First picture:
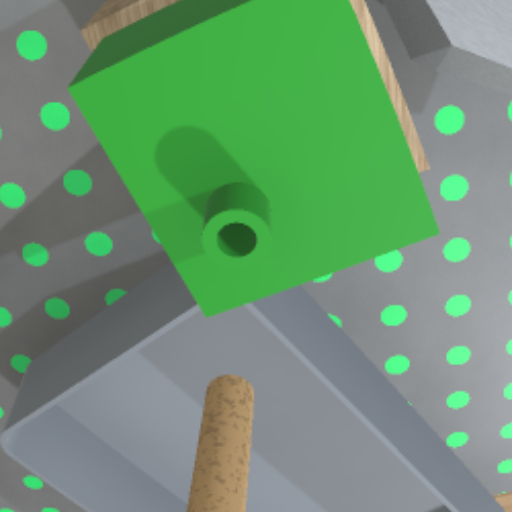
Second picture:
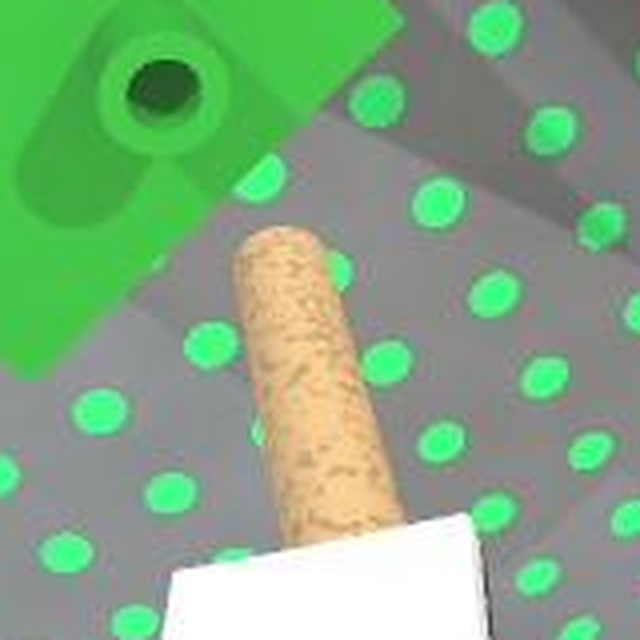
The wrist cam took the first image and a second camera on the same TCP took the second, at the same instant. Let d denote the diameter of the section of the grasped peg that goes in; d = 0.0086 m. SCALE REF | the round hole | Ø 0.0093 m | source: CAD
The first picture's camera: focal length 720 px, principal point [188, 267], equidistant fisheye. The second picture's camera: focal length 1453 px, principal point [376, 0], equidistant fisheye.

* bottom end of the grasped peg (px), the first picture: [230, 394]
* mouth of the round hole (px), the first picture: [236, 240]
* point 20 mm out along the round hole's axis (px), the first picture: [233, 291]
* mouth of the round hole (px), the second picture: [164, 95]
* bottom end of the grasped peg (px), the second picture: [280, 267]
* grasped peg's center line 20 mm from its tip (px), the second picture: [312, 403]
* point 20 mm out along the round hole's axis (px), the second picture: [192, 165]
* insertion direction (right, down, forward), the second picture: [-0.28, -0.31, 0.91]
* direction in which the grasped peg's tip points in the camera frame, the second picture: [-0.18, -0.38, 0.91]
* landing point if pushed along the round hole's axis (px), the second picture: [193, 81]
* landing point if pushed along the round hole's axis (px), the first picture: [237, 254]
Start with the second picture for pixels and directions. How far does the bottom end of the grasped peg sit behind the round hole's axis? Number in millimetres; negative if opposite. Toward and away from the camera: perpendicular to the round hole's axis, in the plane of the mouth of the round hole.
0
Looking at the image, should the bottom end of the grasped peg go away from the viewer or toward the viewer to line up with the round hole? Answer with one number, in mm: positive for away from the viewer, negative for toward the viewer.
0
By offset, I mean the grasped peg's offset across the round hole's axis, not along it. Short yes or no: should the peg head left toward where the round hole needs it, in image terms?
Yes
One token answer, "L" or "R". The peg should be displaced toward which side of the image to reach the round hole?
L
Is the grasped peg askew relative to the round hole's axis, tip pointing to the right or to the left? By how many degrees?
6.7° right
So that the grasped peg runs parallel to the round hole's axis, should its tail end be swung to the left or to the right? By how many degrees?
6.7° right
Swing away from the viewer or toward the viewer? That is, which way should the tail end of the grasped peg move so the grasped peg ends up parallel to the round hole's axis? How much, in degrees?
1.4° toward
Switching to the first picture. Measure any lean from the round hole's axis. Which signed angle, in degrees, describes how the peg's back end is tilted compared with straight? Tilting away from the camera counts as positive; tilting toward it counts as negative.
-6.6°
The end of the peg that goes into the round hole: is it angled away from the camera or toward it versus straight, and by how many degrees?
Away from the camera, 6.6°
